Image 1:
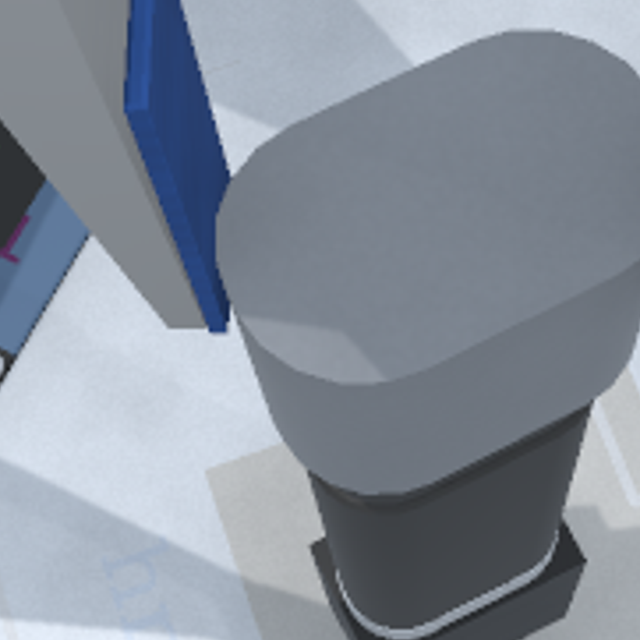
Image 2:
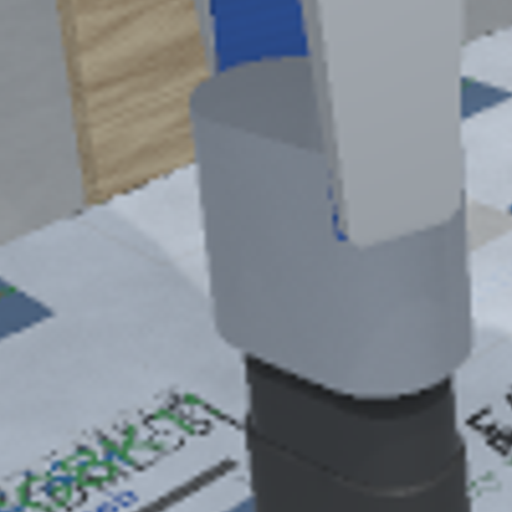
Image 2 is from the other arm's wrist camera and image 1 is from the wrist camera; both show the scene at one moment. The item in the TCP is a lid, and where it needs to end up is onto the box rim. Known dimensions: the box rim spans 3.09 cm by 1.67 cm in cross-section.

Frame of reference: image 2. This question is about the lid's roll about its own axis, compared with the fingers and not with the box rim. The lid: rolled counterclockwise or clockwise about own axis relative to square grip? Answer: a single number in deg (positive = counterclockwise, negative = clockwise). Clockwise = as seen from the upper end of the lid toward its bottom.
26

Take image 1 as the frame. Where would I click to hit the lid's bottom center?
(451, 342)

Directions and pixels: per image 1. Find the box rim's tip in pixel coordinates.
(448, 361)

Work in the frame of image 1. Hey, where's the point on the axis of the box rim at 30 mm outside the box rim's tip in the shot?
(449, 240)

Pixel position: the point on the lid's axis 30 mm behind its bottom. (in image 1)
(450, 214)

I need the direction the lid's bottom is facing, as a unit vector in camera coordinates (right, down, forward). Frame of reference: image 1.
[0.03, 0.23, 0.97]

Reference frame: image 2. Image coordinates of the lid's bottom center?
(340, 330)

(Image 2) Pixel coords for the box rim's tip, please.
(345, 365)

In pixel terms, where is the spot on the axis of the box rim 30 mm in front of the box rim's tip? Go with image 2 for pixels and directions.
(326, 161)

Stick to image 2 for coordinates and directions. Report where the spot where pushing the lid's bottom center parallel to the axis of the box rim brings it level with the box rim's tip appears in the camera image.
(344, 364)

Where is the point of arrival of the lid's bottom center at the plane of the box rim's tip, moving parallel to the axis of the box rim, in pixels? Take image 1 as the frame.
(451, 360)
